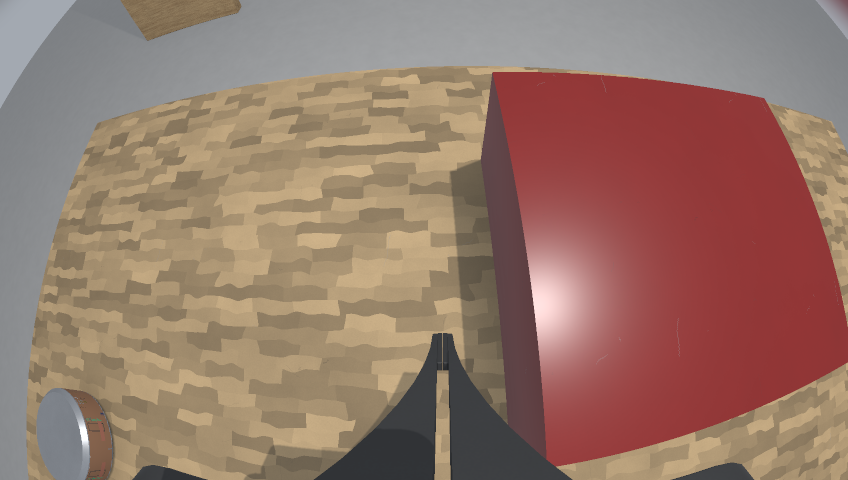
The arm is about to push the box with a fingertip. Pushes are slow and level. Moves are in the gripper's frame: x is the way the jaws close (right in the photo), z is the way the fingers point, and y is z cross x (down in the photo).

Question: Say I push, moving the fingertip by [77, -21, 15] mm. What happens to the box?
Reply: It slides along with almost no turn.

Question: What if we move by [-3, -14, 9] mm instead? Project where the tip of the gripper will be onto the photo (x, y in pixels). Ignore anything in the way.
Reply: [435, 299]

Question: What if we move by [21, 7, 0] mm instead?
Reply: [489, 349]
